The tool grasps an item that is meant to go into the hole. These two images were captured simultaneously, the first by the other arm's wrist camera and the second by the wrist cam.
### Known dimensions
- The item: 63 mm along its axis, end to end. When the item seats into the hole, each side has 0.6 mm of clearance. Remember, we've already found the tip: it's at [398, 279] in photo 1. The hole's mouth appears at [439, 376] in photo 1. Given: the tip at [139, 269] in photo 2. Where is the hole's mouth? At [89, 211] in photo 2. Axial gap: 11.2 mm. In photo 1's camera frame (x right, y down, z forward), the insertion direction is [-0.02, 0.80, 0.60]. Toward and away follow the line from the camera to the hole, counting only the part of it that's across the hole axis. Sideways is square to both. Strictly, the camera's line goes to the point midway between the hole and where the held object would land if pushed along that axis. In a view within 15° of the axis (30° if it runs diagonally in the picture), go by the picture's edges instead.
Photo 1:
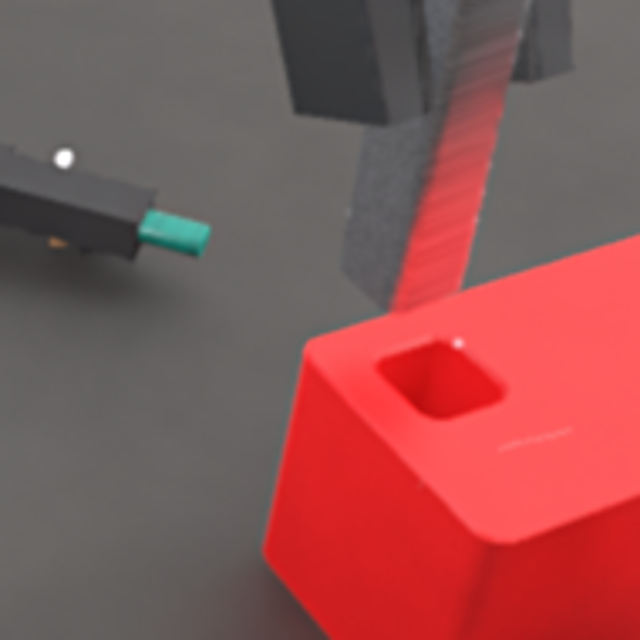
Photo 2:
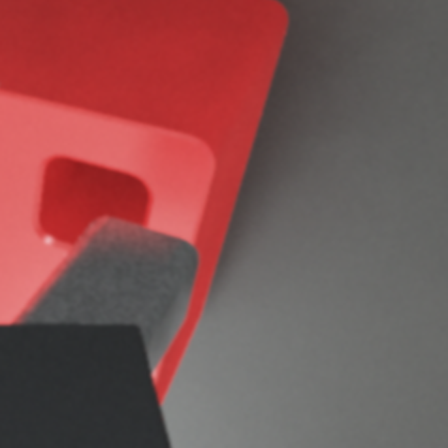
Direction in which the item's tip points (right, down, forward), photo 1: [0.04, 0.75, 0.66]
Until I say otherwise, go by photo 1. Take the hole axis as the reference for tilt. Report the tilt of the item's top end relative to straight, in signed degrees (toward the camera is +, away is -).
+5°
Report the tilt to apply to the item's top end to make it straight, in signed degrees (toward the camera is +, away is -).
-5°
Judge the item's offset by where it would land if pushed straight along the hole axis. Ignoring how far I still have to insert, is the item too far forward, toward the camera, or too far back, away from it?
It's too far back.
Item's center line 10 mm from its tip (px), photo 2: [109, 312]
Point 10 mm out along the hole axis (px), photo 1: [454, 323]
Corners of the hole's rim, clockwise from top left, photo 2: [44, 153], [152, 182], [133, 267], [34, 236]
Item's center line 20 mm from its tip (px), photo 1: [420, 173]
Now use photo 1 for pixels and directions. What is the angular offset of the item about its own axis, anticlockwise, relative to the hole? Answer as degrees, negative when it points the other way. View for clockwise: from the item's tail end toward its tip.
2
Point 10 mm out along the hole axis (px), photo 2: [63, 252]
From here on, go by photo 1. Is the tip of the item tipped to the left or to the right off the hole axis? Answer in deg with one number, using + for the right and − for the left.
1
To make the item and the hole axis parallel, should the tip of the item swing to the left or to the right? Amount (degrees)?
1 degree left
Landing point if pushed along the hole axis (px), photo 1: [384, 338]
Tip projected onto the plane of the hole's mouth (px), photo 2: [166, 219]
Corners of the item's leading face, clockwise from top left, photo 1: [339, 268], [404, 241], [458, 290], [392, 318]
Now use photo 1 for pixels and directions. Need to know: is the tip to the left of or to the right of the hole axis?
Left
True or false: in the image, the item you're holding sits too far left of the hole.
True
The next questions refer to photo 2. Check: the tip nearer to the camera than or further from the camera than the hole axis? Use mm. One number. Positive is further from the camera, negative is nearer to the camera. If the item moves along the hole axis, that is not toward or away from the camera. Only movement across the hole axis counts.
-4.7
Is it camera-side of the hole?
Yes.
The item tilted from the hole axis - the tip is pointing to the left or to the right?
Right
